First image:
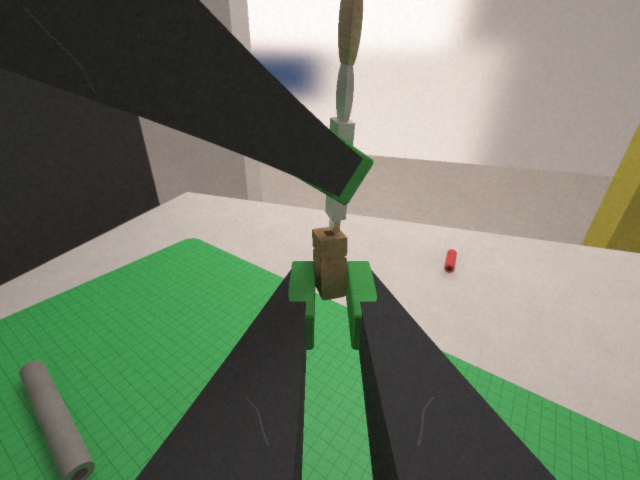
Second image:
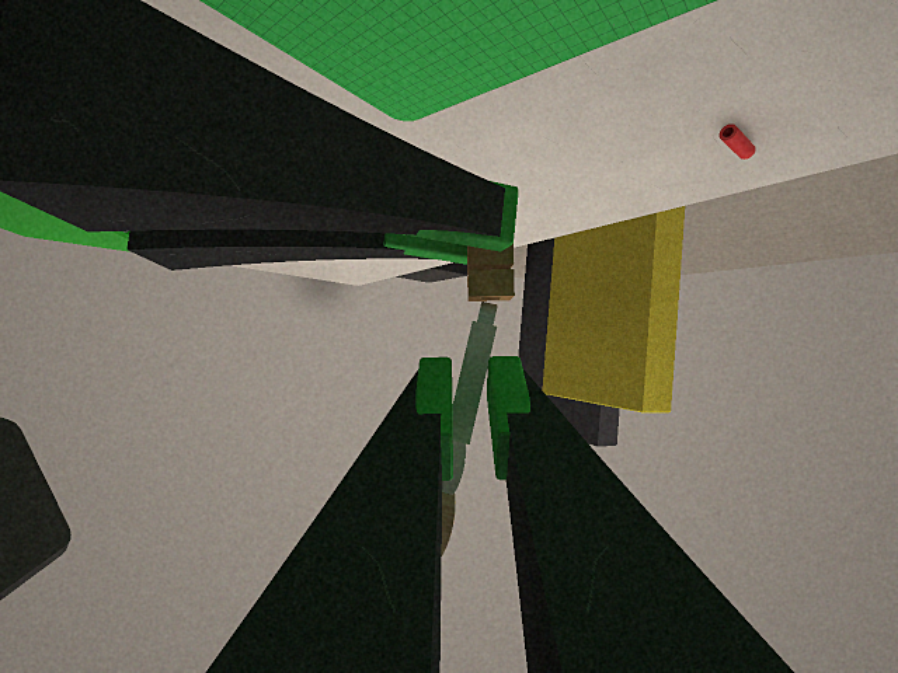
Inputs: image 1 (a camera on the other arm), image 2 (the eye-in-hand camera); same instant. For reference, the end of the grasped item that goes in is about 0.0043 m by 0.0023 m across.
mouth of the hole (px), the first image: (328, 233)
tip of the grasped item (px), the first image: (334, 229)
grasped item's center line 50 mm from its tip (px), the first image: (346, 64)
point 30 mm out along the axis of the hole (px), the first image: (326, 142)
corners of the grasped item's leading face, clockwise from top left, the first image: (328, 226), (335, 225), (339, 232), (333, 233)
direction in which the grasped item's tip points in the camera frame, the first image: [-0.03, 0.80, 0.60]
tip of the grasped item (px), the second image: (489, 303)
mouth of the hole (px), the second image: (490, 298)
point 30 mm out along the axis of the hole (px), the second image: (492, 415)
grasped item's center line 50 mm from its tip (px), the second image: (445, 491)
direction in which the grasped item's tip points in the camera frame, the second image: [0.23, -0.97, 0.06]
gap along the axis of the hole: 0.1 cm
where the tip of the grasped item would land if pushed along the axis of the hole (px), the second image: (489, 299)
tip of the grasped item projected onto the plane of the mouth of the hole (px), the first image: (334, 232)
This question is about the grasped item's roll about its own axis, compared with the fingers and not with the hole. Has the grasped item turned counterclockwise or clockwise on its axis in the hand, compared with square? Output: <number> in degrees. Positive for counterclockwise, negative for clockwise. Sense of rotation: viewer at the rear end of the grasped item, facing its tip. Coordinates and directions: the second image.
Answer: 4
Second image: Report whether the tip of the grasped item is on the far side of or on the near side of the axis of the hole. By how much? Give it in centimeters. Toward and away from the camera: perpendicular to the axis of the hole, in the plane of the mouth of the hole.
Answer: far side, 0.2 cm
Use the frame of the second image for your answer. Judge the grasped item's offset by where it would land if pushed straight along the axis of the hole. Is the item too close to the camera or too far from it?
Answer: Too far
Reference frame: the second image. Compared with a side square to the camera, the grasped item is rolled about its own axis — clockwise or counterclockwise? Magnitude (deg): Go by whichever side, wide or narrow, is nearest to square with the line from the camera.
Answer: Can't tell exactly from this view: probably between 23° clockwise and 17° counterclockwise. I'd look again from closer, or from another side.
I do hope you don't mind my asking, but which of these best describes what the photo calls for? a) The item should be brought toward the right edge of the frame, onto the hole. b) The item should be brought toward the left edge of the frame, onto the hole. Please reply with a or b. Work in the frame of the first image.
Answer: b
